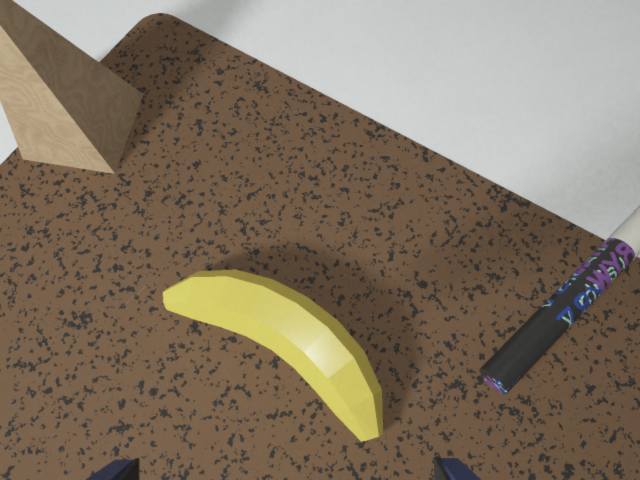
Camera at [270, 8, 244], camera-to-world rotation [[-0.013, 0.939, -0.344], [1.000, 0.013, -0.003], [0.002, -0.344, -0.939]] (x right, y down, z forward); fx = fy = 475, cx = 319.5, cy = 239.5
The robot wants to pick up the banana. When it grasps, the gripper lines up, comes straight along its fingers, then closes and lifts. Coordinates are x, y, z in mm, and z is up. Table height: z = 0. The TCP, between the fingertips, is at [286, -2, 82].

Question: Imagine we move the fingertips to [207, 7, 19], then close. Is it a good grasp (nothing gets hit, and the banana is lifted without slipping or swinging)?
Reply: No.

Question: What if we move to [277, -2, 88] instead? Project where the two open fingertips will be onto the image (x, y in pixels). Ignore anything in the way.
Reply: [137, 436] and [436, 435]

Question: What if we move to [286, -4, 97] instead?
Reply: [113, 474] and [439, 472]

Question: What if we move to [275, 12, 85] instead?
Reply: [187, 430] and [480, 429]

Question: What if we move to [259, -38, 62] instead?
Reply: [72, 381] and [320, 380]
